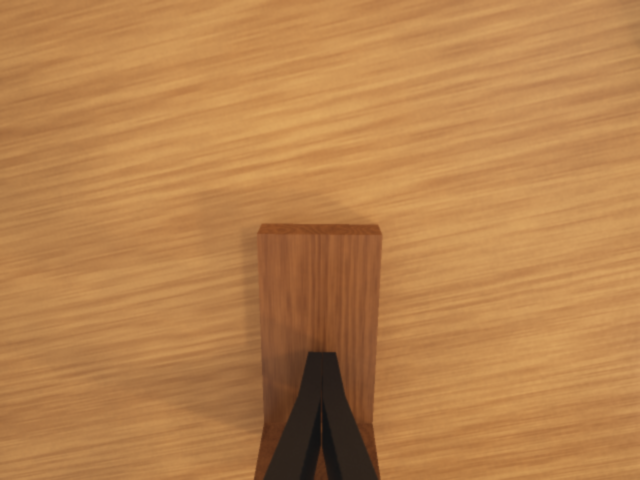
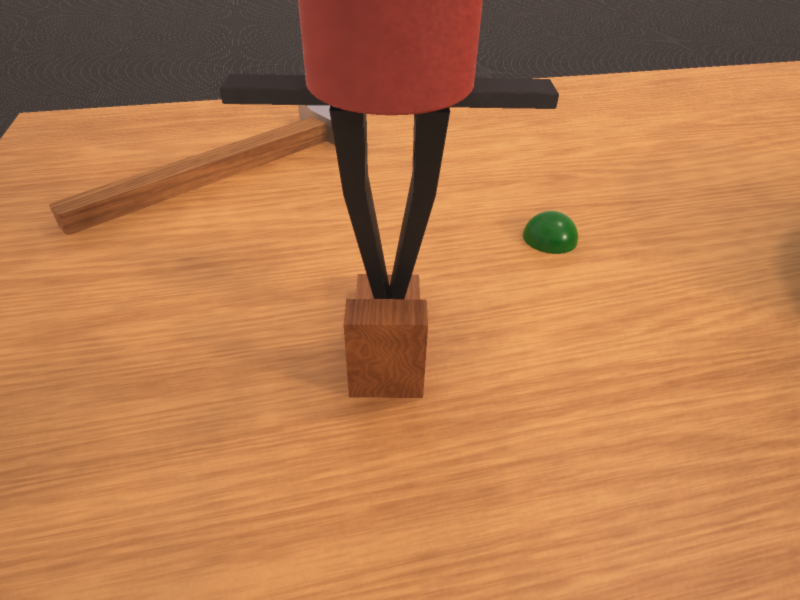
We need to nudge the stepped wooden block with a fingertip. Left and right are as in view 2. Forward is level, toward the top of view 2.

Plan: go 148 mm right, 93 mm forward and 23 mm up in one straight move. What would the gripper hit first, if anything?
Nothing
